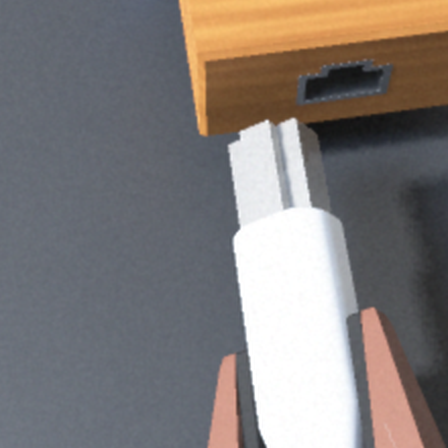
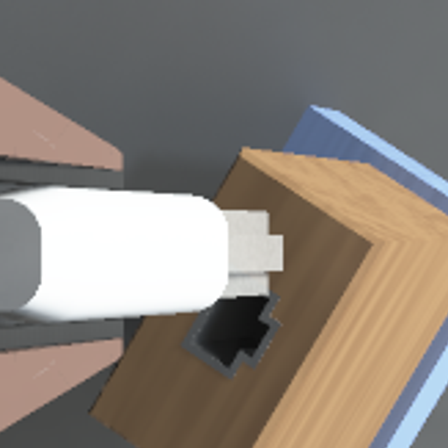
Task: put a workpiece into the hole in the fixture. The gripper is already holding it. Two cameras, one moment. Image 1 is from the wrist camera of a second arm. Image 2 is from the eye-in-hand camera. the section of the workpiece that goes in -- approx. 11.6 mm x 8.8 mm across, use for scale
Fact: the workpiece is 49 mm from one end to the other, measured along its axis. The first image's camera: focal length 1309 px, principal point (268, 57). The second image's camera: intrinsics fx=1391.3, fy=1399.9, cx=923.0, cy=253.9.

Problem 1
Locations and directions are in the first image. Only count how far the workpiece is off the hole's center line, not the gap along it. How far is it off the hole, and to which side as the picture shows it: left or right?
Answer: 12 mm to the left
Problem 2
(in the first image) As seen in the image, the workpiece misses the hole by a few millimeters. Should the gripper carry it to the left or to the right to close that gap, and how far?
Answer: To the right, 12 mm
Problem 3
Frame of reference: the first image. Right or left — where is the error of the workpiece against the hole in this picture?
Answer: Left
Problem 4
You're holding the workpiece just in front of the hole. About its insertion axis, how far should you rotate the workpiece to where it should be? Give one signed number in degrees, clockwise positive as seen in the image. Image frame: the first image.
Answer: +32°
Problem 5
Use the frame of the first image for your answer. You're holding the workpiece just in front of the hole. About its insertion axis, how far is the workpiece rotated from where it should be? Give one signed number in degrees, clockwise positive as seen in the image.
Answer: -32°
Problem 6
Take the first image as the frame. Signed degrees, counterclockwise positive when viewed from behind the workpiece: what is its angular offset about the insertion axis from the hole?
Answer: +32
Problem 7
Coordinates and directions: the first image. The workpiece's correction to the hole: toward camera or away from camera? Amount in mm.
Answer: Away from camera, 3 mm.
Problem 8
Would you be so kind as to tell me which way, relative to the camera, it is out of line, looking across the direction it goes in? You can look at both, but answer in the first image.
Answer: Toward the camera
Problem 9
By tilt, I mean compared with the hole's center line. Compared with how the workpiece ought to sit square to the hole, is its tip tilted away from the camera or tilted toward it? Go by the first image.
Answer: Away from the camera
